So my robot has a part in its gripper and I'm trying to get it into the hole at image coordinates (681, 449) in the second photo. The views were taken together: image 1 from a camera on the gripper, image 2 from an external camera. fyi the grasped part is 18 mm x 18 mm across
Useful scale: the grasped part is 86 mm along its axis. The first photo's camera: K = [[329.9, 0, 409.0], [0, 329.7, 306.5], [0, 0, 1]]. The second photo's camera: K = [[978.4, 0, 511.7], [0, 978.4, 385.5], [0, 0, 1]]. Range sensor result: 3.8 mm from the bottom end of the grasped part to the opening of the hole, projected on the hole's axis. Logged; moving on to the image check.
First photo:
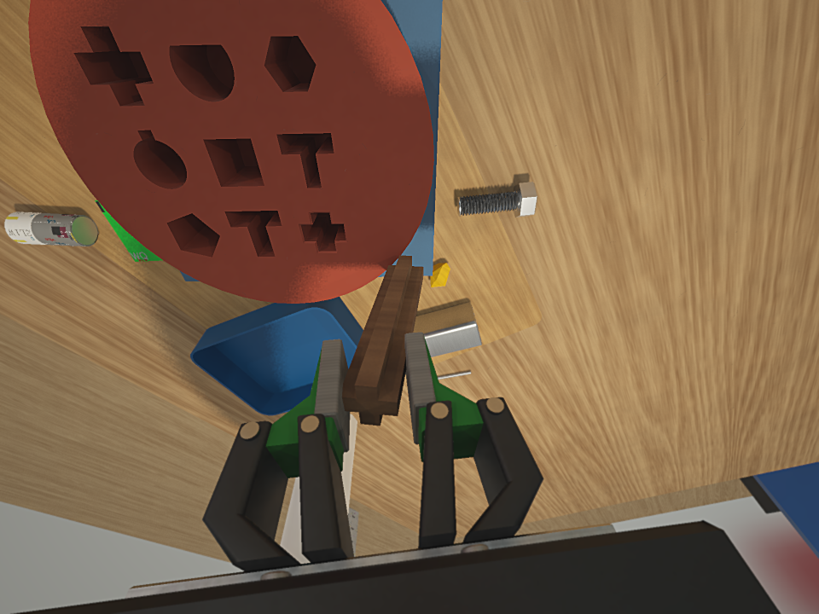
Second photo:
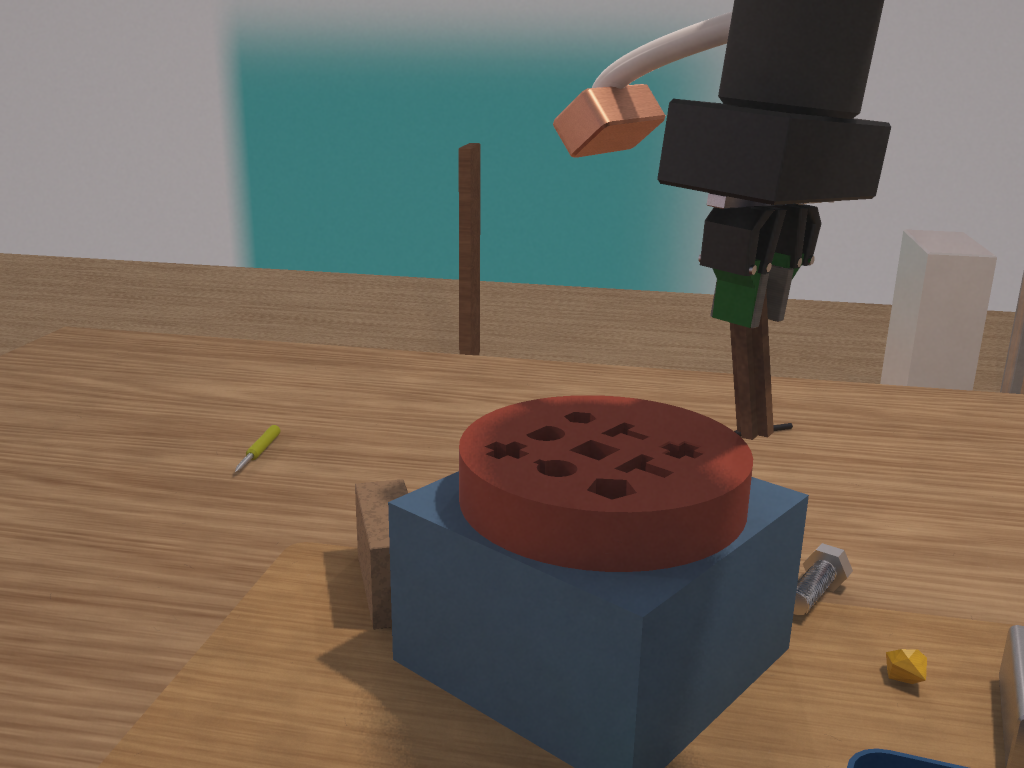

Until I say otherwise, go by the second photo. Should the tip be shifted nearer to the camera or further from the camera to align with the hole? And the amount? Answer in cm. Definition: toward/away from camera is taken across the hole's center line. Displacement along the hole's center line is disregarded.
nearer, 2.5 cm
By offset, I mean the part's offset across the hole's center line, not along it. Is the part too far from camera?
Yes
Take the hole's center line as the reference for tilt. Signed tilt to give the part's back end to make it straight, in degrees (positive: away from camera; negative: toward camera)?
+5°
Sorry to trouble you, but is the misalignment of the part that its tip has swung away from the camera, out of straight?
Yes
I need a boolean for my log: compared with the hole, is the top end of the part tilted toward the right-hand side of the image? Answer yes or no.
no
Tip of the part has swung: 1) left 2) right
2
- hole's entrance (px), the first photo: (323, 233)
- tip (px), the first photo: (406, 271)
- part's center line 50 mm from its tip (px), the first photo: (388, 332)
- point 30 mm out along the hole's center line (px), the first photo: (310, 267)
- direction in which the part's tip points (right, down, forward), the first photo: [0.13, -0.56, 0.82]
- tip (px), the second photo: (755, 431)
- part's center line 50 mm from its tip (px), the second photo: (750, 344)
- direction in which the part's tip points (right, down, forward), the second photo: [0.15, 0.91, 0.38]
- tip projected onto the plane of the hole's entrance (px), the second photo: (754, 438)
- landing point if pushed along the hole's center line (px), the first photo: (405, 267)
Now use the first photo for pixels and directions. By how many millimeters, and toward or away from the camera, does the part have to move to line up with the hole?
11 mm toward the camera.
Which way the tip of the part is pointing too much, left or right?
It points too much to the right.
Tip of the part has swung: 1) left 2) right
2
